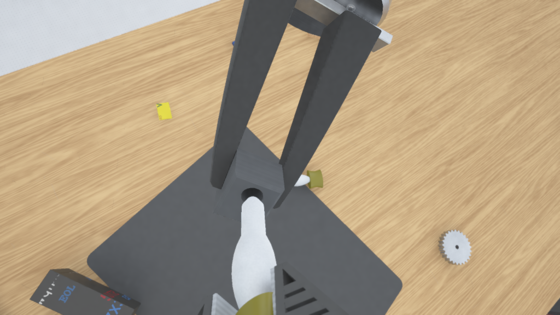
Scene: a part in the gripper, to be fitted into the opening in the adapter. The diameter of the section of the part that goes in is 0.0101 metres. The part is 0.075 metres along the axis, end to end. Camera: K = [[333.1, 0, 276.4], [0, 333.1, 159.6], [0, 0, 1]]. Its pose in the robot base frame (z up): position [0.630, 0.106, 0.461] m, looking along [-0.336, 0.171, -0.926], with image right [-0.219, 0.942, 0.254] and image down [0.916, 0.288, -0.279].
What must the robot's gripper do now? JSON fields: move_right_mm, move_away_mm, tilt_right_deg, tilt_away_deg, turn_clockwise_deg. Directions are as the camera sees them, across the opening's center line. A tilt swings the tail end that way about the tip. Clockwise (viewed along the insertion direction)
{"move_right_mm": -0.4, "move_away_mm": 2.4, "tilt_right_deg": -2, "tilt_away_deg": 1, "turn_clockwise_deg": 0}
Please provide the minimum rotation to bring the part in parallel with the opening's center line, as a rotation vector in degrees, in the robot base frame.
[1, 1, -1]
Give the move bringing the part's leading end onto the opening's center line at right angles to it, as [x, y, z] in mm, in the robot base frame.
[1.5, 0.3, -1.9]
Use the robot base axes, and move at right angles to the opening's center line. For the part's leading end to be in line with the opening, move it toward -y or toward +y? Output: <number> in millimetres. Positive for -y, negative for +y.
0
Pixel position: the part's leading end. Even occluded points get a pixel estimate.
[252, 201]
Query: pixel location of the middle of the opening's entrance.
[252, 196]
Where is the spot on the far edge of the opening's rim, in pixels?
[251, 205]
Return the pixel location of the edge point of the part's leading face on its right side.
[259, 201]
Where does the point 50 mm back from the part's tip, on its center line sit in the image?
[255, 297]
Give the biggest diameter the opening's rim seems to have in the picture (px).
22 px
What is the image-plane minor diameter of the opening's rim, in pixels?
17 px
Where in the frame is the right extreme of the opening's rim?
[262, 197]
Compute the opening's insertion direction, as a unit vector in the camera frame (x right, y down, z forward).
[-0.05, -0.56, 0.83]
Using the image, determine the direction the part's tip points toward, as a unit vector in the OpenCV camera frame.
[-0.08, -0.55, 0.83]
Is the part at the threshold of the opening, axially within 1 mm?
No
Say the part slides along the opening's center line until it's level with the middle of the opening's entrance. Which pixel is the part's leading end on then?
[252, 193]
